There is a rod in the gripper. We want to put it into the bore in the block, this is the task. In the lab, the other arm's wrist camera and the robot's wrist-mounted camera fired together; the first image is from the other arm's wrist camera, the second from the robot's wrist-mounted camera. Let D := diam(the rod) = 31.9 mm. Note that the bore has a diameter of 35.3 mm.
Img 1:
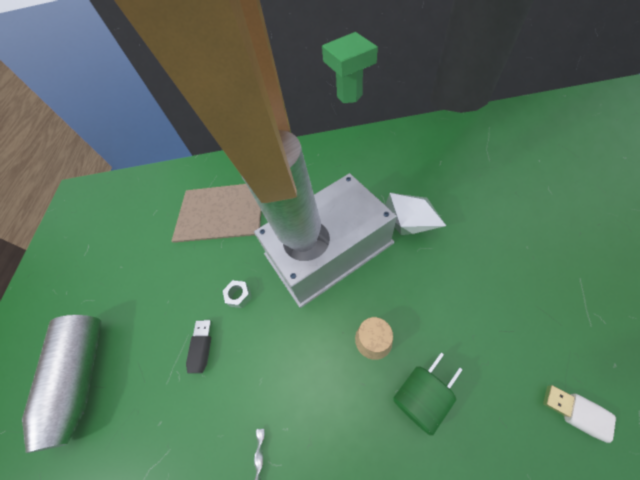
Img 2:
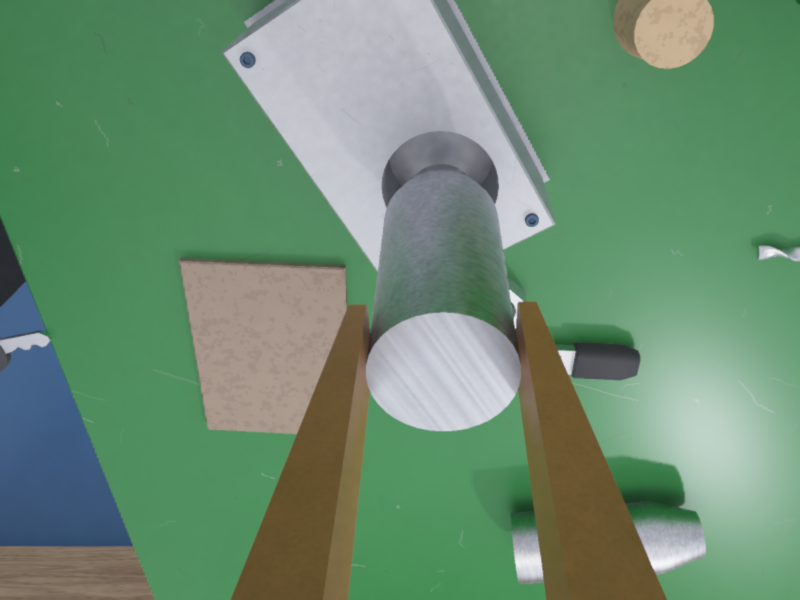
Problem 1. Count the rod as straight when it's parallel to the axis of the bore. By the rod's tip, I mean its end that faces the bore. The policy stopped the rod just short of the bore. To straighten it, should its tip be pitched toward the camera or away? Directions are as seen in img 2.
Its tip should be pitched away from the camera.

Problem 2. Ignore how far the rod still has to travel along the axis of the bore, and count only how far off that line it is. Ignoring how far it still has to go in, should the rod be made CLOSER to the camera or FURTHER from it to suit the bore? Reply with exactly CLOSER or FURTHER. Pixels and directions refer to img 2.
CLOSER

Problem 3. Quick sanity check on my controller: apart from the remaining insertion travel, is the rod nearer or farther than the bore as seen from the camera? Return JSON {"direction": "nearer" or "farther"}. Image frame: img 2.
{"direction": "farther"}

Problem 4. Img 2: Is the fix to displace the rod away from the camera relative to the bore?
No
